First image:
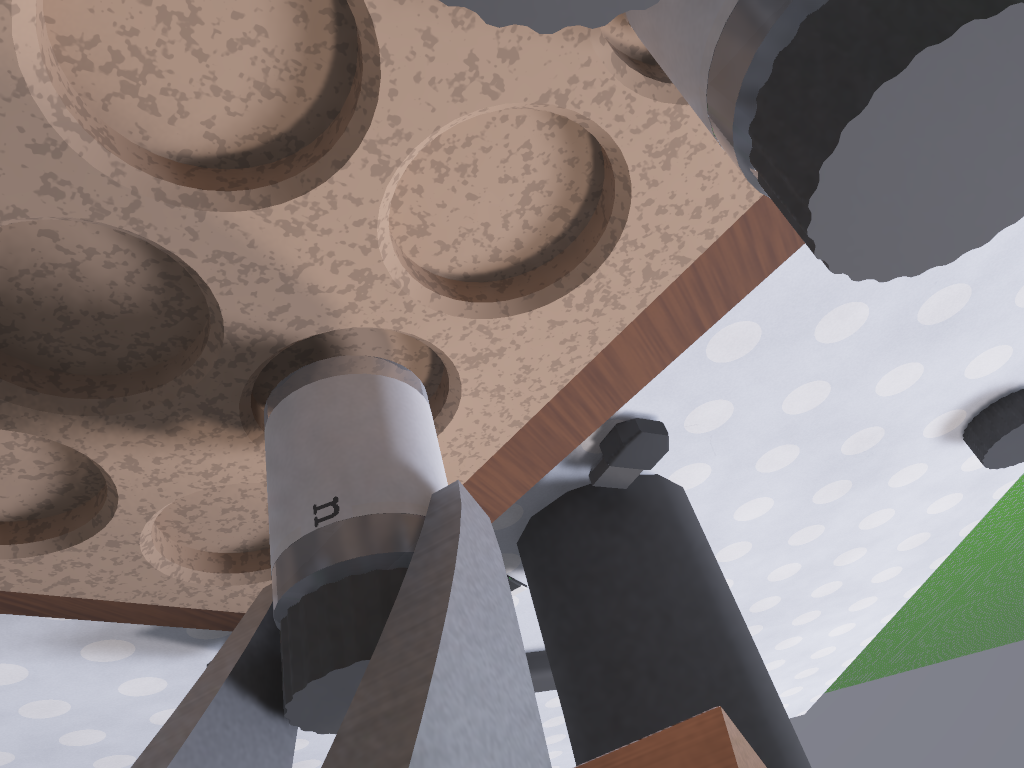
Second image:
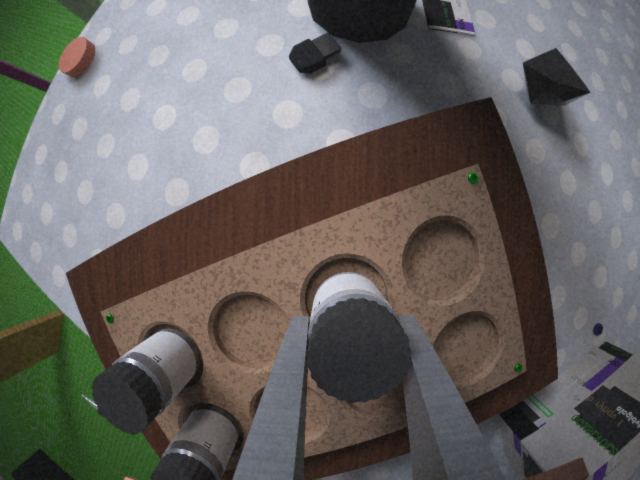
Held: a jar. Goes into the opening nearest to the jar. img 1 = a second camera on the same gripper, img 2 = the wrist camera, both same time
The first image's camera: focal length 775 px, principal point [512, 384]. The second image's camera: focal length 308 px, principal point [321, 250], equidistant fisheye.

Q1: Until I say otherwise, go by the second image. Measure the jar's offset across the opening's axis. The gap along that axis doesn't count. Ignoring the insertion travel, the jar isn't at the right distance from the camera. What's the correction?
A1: Bring it closer to the camera.
